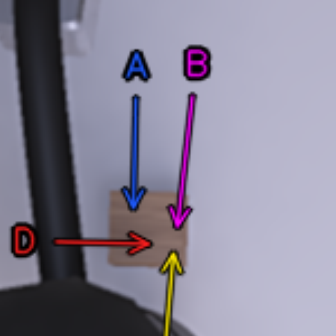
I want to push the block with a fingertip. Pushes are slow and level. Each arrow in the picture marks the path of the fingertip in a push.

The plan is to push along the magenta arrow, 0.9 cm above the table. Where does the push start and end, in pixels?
From (192, 95) to (177, 225)

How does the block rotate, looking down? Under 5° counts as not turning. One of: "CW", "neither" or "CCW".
CW
